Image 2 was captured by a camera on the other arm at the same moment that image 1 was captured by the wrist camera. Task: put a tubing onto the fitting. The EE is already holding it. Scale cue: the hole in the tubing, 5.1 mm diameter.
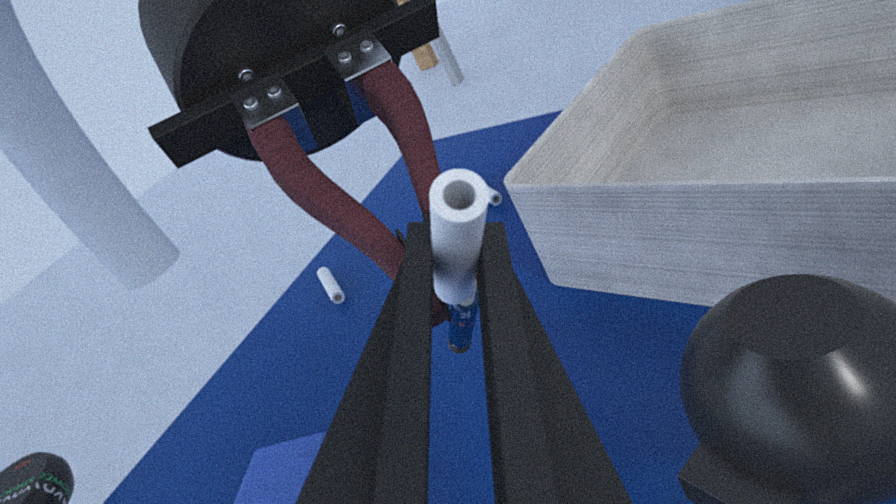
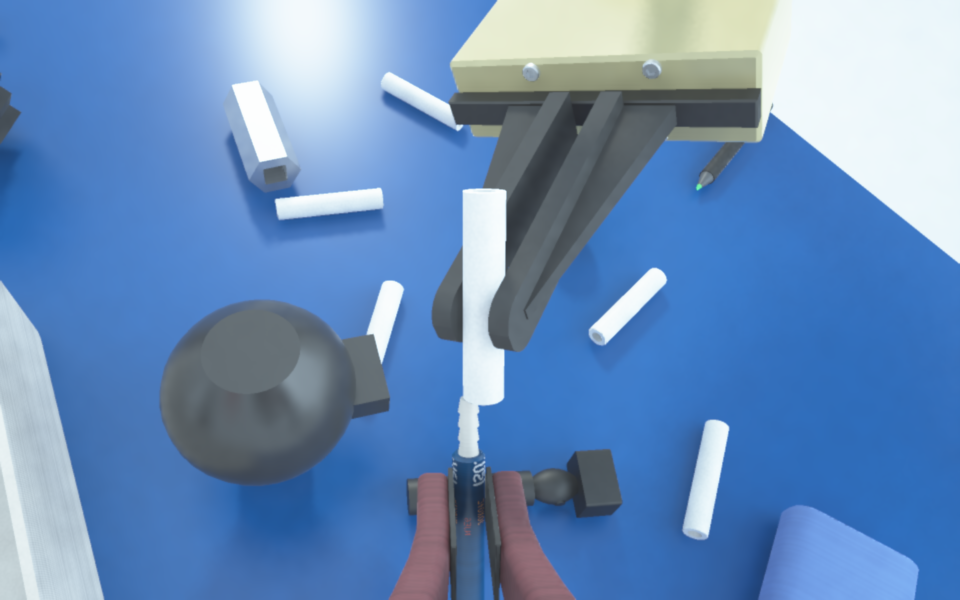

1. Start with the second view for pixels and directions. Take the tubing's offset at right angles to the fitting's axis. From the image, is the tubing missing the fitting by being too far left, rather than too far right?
No
